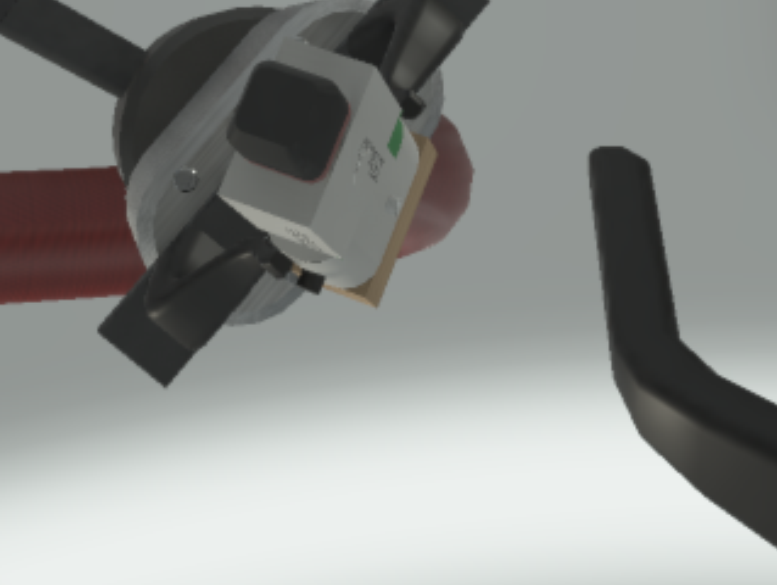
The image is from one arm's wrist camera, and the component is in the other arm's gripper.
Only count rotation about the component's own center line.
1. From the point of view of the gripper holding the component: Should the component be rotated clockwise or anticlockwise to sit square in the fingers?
anticlockwise
